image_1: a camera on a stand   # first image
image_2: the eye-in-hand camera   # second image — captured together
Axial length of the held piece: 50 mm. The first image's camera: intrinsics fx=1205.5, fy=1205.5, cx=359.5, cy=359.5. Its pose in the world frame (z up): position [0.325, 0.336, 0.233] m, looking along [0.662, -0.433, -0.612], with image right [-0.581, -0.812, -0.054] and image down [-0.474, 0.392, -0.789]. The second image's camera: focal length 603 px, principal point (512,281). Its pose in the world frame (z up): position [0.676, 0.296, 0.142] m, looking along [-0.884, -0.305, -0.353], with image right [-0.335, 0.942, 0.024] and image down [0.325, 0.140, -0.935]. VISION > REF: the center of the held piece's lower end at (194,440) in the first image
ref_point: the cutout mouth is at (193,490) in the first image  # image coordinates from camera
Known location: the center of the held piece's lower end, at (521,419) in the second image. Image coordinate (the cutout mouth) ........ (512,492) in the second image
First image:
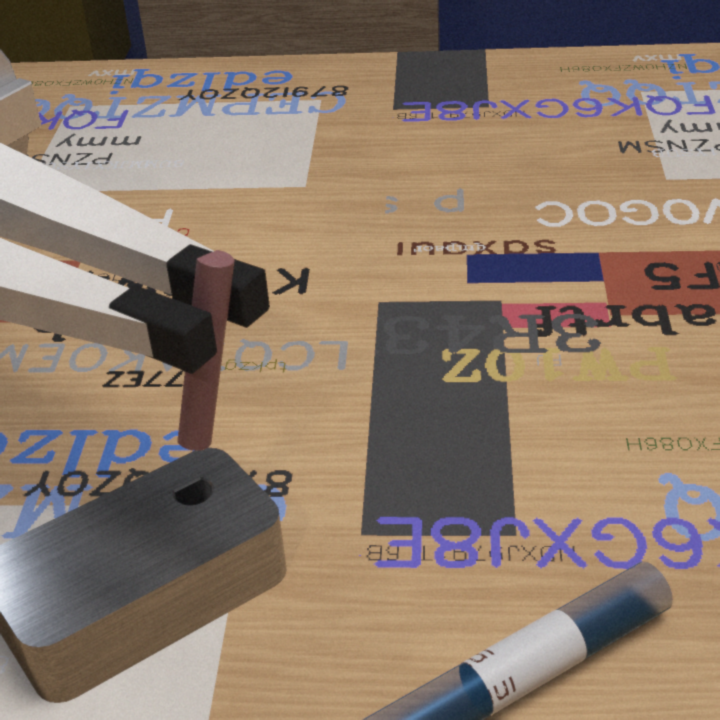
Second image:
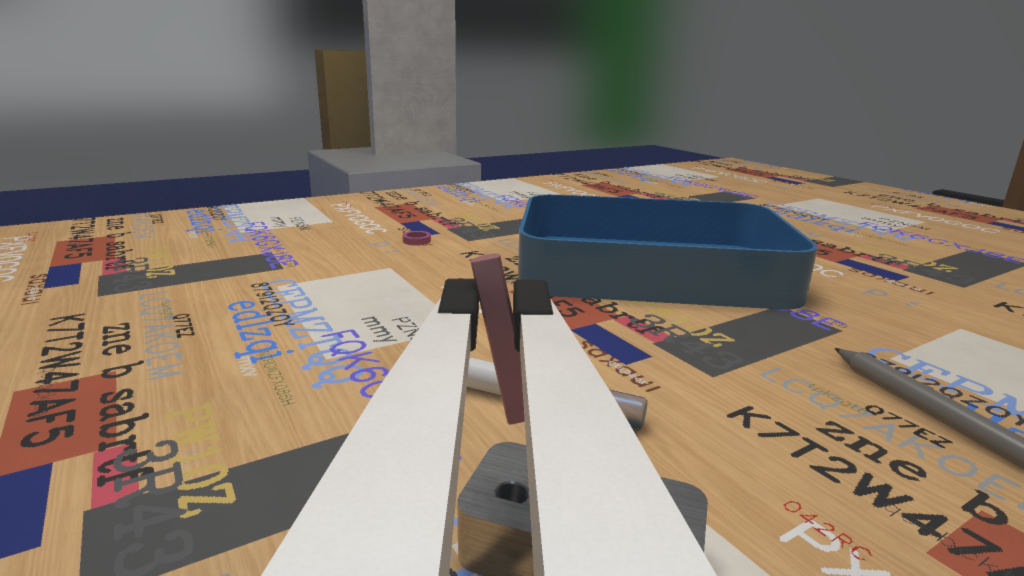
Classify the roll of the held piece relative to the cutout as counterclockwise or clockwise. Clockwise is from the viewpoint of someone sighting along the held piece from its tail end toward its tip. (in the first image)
counterclockwise

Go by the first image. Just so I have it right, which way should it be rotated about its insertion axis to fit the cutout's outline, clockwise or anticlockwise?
Clockwise

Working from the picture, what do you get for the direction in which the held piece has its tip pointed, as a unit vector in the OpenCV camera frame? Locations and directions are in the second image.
[0.20, 0.95, 0.24]

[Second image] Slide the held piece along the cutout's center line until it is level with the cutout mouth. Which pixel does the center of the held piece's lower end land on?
(519,479)

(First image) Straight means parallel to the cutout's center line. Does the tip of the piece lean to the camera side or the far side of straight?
It leans to the camera side, by 4.2°.

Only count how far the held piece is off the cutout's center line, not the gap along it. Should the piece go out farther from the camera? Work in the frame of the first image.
Yes

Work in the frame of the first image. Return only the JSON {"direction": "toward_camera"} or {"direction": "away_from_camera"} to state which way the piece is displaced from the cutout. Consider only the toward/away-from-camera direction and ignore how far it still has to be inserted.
{"direction": "toward_camera"}

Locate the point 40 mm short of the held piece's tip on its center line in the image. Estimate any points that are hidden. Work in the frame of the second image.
(492,290)

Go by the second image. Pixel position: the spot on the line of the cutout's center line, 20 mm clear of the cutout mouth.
(513,435)

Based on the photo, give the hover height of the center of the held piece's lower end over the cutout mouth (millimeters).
21.6 mm

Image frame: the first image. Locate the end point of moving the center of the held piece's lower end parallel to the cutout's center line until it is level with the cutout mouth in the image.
(206,504)

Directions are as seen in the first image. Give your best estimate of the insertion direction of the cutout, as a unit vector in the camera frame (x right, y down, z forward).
[0.05, 0.79, 0.61]

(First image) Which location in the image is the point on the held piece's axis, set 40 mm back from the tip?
(211,295)

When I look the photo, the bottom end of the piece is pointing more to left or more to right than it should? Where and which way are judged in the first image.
left

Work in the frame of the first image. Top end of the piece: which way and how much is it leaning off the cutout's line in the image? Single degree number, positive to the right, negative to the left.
13.8°

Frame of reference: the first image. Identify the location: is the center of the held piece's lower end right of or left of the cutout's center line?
right

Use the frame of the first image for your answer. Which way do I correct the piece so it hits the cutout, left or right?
left
